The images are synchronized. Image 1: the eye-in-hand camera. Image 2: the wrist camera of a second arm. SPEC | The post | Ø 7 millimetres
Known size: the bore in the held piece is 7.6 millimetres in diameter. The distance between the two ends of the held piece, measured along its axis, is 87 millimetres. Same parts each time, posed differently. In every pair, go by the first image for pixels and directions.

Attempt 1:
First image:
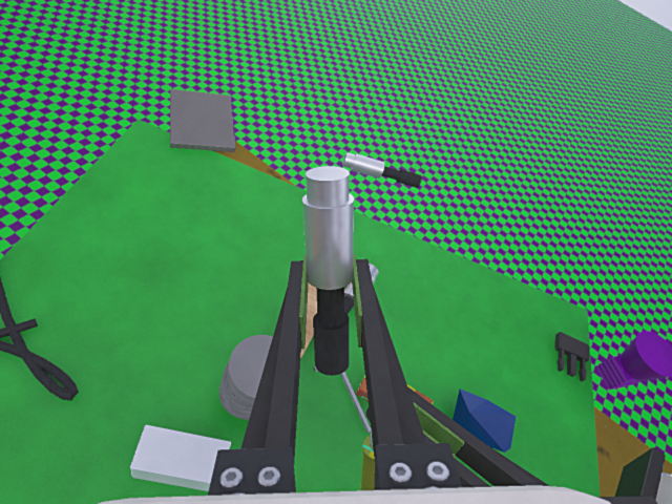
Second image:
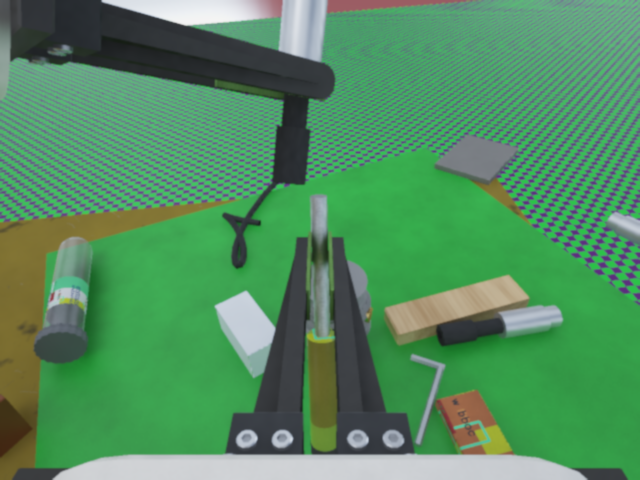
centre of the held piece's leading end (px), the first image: [332, 364]
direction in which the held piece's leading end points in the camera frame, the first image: [0.01, 0.88, 0.48]

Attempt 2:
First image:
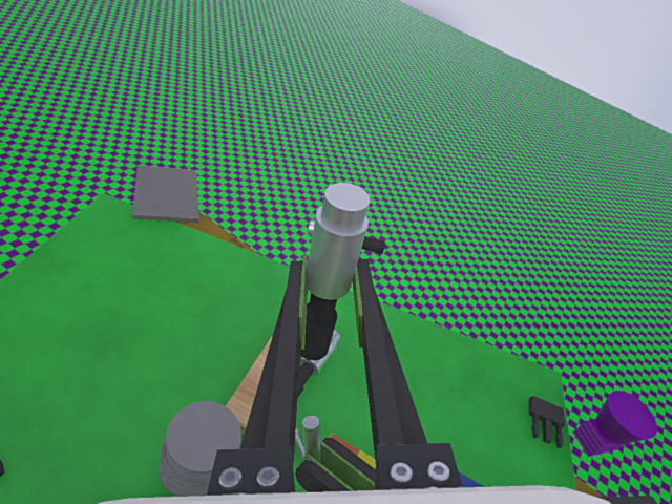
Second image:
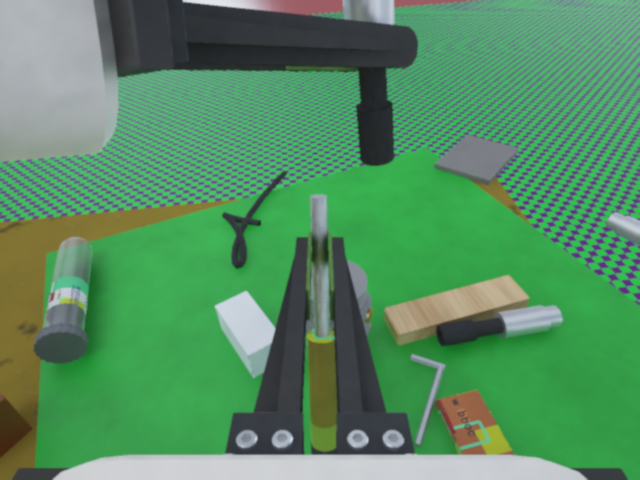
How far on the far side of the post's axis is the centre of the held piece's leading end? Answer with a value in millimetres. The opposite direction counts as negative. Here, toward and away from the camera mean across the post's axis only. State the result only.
32
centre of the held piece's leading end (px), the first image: [312, 347]
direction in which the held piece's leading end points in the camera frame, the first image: [-0.17, 0.71, 0.68]

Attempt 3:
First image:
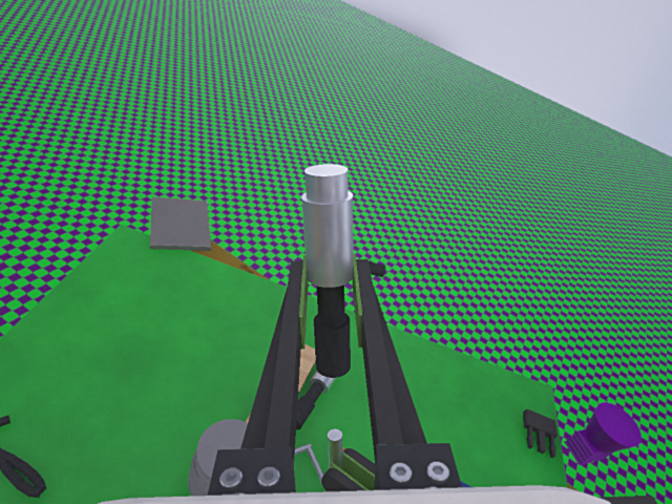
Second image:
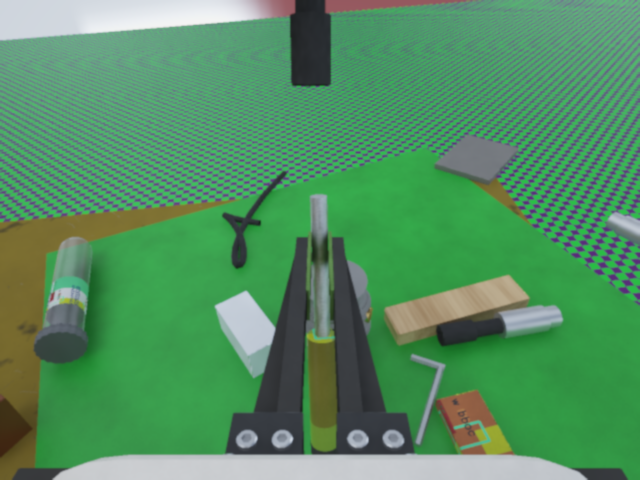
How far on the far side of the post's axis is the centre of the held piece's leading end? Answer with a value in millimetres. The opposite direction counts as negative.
-2
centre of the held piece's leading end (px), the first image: [333, 366]
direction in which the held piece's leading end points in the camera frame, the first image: [0.03, 0.90, 0.43]
